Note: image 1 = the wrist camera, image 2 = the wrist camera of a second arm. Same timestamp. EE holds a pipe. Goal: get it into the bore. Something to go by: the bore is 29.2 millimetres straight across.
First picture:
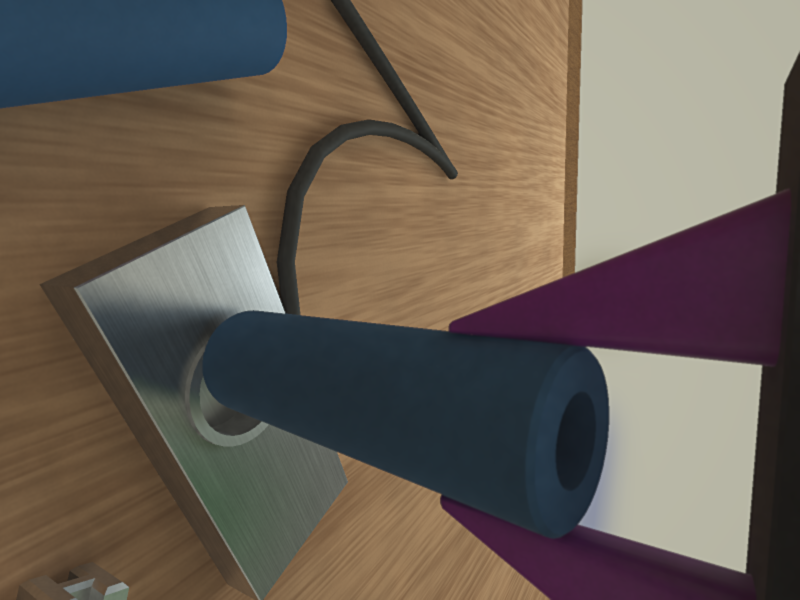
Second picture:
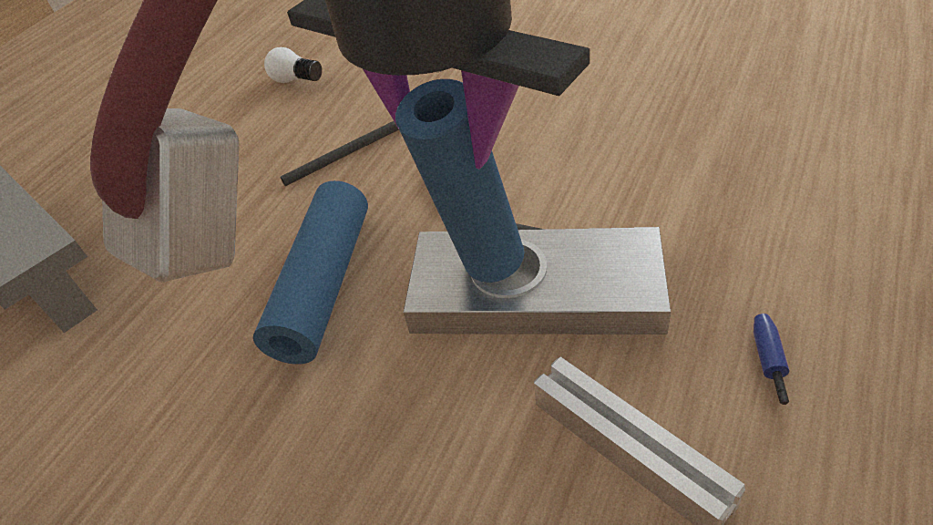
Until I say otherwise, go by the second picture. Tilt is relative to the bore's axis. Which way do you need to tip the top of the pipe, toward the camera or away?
away

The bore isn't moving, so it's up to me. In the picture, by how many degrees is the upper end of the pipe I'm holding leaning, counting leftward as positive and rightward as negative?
8°

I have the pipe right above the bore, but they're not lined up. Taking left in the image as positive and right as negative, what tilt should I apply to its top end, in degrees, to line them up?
-8°

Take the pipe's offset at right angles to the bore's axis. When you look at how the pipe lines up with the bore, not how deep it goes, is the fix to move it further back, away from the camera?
No

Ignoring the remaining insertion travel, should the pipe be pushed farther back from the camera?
No.

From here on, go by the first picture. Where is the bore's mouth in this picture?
(243, 384)

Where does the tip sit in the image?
(251, 360)

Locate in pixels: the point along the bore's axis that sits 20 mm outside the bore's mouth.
(294, 396)

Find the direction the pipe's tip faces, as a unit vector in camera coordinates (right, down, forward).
[-0.73, -0.04, 0.68]

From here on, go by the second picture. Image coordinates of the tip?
(493, 255)

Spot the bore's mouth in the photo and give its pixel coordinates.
(508, 265)

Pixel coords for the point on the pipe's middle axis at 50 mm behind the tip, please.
(466, 187)

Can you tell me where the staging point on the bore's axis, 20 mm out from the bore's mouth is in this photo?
(504, 234)

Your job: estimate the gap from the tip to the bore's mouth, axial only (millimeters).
3 mm

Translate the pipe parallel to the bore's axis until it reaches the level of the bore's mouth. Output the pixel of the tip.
(493, 260)

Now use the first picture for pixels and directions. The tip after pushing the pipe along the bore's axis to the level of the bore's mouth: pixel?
(244, 358)

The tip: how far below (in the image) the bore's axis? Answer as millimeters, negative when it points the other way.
-7

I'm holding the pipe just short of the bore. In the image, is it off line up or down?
up
